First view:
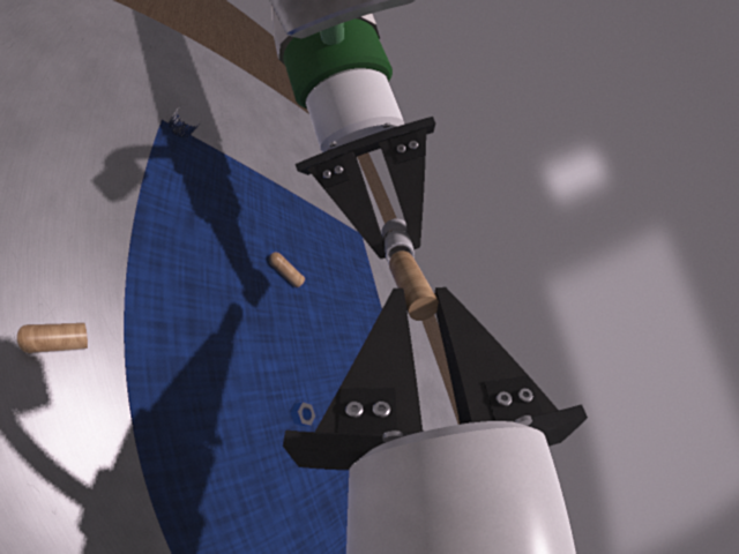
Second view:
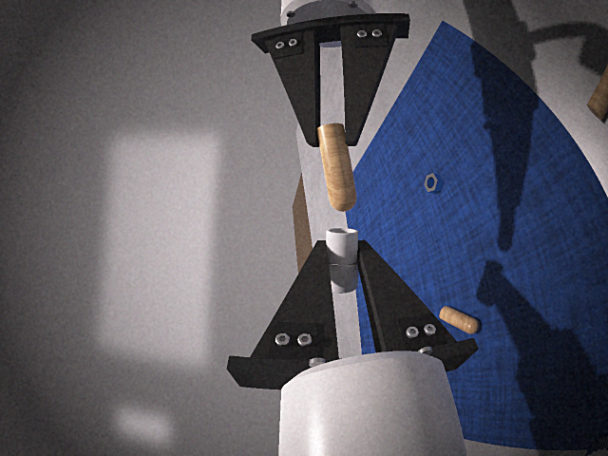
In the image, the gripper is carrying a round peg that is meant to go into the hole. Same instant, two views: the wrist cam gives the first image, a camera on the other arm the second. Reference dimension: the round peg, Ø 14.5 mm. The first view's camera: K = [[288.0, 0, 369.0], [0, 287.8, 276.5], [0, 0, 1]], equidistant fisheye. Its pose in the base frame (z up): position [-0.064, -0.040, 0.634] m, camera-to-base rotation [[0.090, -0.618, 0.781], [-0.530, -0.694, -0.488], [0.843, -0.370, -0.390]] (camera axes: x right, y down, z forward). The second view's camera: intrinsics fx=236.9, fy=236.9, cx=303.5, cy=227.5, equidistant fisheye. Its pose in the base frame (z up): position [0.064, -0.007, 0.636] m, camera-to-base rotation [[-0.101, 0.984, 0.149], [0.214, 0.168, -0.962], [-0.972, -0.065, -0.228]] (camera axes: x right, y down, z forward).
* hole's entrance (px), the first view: [400, 255]
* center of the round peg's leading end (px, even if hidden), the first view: [398, 257]
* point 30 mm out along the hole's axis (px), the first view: [404, 285]
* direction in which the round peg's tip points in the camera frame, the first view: [-0.18, -0.57, 0.80]
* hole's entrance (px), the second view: [342, 230]
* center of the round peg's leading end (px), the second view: [345, 211]
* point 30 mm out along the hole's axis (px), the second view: [343, 175]
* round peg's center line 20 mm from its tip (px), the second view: [338, 173]
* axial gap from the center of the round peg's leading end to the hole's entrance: 11.2 mm
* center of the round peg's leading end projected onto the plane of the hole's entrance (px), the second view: [344, 232]
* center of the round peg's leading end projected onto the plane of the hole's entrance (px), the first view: [397, 247]
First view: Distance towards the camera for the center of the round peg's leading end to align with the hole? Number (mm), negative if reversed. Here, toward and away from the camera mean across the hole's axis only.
-5.7
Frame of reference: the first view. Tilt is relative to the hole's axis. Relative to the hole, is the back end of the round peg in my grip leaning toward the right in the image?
Yes
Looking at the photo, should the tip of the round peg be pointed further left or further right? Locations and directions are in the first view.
It should be pointed further right.
